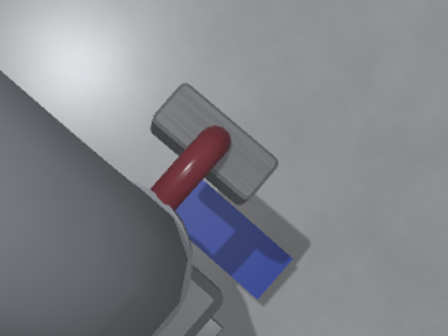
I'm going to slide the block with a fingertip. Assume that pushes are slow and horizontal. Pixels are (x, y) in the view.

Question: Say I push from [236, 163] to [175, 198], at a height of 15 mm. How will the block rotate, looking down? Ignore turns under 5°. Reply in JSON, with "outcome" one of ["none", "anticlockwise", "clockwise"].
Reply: {"outcome": "anticlockwise"}

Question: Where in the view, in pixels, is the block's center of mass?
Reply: [224, 234]
